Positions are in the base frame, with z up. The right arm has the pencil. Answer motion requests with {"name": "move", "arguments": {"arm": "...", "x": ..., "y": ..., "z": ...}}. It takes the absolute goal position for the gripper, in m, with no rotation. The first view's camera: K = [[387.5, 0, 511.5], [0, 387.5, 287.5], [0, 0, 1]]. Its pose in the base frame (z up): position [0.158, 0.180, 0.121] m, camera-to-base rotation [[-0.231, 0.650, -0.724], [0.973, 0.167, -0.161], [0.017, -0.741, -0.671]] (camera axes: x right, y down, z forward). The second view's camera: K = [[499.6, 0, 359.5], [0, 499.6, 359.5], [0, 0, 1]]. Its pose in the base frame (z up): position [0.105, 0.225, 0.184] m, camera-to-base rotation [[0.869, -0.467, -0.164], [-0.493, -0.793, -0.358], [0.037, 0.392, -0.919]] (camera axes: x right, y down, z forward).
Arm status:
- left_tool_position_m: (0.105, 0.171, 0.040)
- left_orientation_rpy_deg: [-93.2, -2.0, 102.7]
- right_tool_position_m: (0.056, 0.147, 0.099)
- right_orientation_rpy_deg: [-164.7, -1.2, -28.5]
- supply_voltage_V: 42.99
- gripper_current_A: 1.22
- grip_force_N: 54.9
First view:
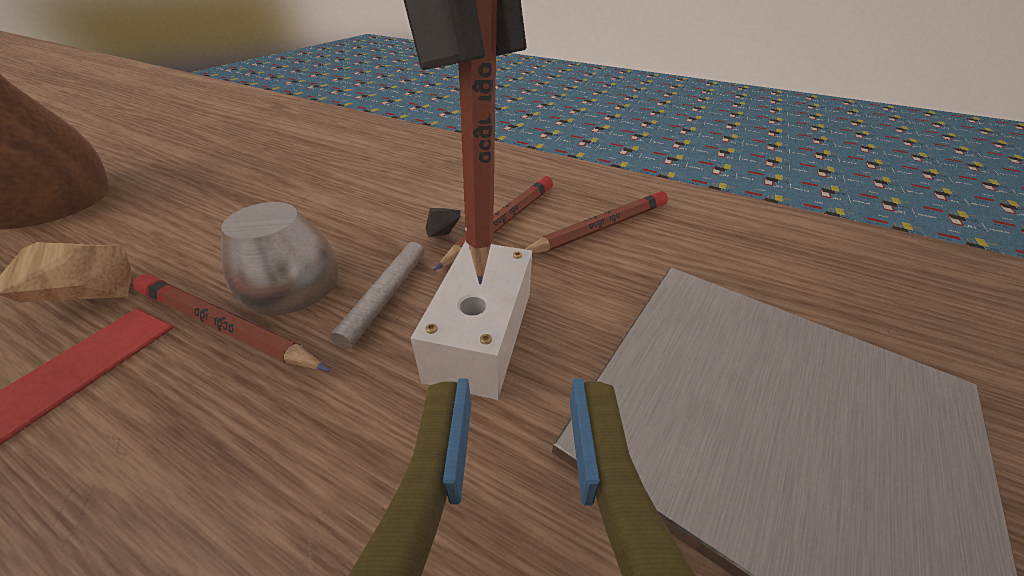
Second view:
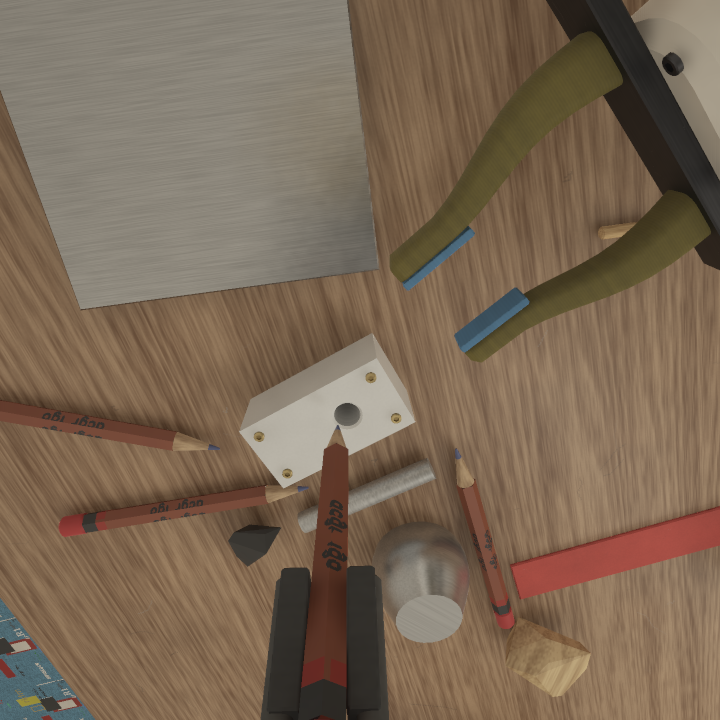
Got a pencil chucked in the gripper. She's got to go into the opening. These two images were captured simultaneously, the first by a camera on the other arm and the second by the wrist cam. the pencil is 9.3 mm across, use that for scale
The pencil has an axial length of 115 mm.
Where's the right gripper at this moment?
(0.056, 0.147, 0.099)
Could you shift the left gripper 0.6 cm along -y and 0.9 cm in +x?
{"name": "move", "arguments": {"arm": "left", "x": 0.114, "y": 0.165, "z": 0.040}}
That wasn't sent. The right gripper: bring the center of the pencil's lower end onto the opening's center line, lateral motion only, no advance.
{"name": "move", "arguments": {"arm": "right", "x": 0.059, "y": 0.145, "z": 0.099}}
